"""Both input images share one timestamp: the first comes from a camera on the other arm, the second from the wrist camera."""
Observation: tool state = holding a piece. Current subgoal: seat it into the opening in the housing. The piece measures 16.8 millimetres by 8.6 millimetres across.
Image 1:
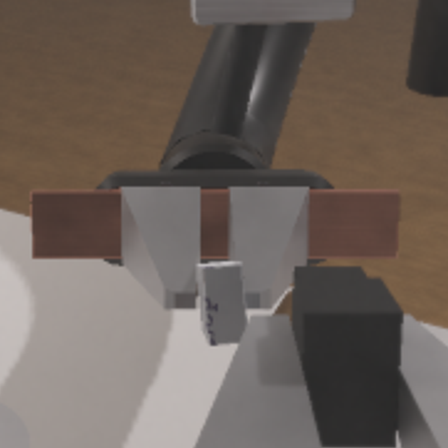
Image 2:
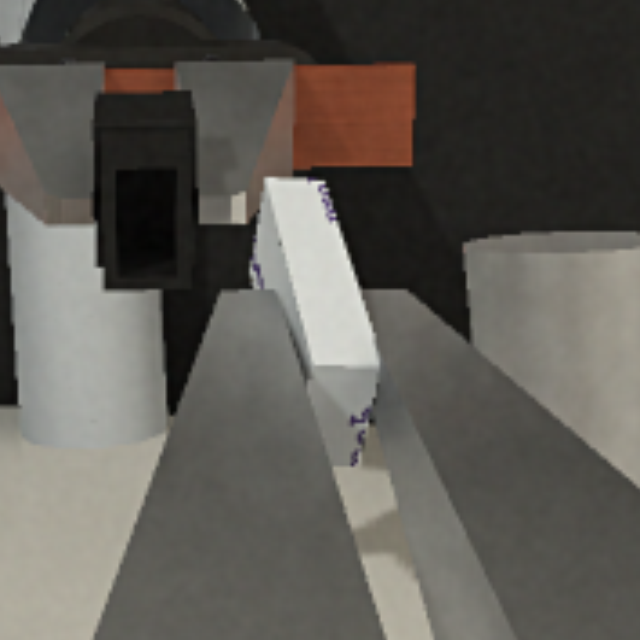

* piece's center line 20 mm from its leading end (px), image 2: (306, 305)
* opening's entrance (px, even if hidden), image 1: (325, 317)

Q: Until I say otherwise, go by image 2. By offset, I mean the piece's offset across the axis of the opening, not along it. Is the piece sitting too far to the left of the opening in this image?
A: No

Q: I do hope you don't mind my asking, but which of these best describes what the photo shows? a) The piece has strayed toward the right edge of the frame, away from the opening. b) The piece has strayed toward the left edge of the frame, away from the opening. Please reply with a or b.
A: a
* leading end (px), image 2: (285, 225)
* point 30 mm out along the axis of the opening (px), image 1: (310, 277)
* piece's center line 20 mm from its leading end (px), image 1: (220, 299)

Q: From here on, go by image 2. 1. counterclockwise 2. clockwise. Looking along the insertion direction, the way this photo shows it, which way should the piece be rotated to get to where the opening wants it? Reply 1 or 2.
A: 1
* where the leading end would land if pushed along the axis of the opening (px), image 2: (282, 215)
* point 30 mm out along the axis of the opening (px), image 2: (149, 297)
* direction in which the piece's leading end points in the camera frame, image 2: [-0.01, -0.55, 0.84]

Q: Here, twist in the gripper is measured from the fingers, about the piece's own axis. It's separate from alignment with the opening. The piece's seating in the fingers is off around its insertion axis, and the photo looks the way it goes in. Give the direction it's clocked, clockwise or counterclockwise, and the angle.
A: clockwise, 6°
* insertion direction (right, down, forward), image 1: [-0.01, 0.26, -0.96]

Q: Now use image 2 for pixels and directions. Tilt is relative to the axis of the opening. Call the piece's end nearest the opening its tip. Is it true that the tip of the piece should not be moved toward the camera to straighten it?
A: Yes

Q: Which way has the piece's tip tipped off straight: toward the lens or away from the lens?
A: Toward the lens, by 14°.
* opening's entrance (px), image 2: (146, 223)
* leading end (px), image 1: (225, 304)
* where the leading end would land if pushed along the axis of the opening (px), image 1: (226, 312)
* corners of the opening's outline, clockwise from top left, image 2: (114, 169), (177, 168), (177, 277), (116, 277)
